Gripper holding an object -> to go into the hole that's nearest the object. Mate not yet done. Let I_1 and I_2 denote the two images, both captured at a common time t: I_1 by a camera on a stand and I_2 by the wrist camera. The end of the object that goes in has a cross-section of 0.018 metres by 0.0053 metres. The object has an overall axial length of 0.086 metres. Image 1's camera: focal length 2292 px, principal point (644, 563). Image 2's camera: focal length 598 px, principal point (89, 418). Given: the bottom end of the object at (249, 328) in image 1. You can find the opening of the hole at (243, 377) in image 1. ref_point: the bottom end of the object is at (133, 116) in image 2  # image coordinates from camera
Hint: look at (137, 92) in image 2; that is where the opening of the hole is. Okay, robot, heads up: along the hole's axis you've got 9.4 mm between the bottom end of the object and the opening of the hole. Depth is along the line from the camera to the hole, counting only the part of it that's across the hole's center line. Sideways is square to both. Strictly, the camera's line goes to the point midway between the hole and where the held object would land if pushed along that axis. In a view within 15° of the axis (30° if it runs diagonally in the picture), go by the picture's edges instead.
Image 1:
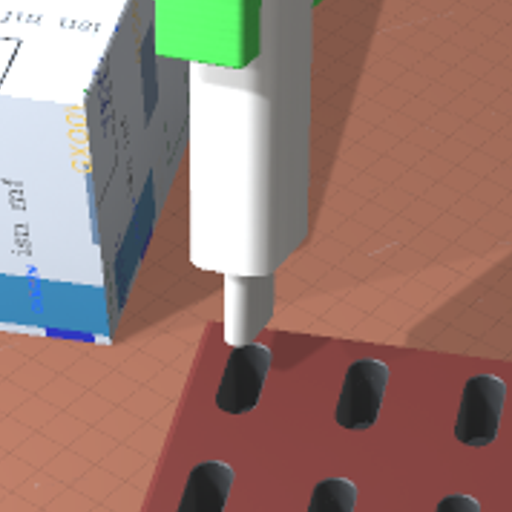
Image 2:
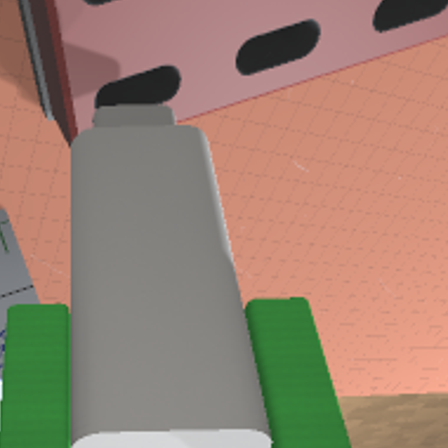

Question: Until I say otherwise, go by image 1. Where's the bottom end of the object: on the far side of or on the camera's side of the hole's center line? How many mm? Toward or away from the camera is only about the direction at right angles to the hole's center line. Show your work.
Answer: Image 1: tip at (249, 328), hole at (243, 377)
Image 2: tip at (133, 116), hole at (137, 92)
Let g be the gap along the axis, d the offset away from image 1's camera, and s the offset to the right in image 1
s ≈ 1.5 mm
In image 1 it looks 9.7 mm out along the axis: 0.73 g + 0.68 d = 9.7
In image 2 it looks -3.6 mm across the axis (right is positive): -0.97 d + 0.25 s = -3.6
Solving: g = 9.5 mm, d = 4.1 mm
=> Far side, 4.1 mm
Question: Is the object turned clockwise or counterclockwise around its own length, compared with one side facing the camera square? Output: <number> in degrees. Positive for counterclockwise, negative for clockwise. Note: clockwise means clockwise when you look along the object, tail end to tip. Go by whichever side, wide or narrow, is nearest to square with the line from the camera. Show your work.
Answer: Across its tip, its midline runs from (237, 326) to (261, 330)
Square to the camera, that would run from (236, 327) to (262, 328)
So it's rolled about 20° clockwise
=> -20
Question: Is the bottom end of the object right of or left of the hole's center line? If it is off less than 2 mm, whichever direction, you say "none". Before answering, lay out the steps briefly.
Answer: Tip at (249, 328), hole at (243, 377)
Gap along the axis ≈ 9.4 mm
Pushed straight in, it lands at (251, 363)
Its miss has a component of 7.8 px right
Scale that way ≈ 5.06 px/mm
Offset = 7.8 / 5.06 = 1.5 mm
=> none
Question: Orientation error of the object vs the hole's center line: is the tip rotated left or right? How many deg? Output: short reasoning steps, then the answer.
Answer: Tip at (249, 328)
50 mm back along its center line: (251, 85)
If it were straight, that would be at (239, 122)
The difference has a component of 14.5 px right
At about 5.5 px/mm, that's 14.5 / 5.5 = 2.6 mm
Its tail end leans asin(2.6 / 50) = 3° that way, so its tip points left
=> Left, 3°
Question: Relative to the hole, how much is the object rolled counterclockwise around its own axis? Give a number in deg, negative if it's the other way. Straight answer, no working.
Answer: -7
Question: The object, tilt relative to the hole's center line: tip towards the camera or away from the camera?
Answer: Towards
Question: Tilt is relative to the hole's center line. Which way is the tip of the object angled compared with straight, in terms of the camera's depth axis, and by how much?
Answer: Toward the camera, 16°
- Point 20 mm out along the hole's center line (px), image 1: (240, 301)
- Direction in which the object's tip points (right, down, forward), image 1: [-0.10, 0.85, 0.51]
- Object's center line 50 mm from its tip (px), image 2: (149, 279)
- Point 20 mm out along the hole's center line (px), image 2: (170, 136)
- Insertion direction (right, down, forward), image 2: [-0.29, -0.77, 0.57]
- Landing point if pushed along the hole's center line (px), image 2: (119, 96)
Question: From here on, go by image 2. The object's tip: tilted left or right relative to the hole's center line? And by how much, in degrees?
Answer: Right, 15°
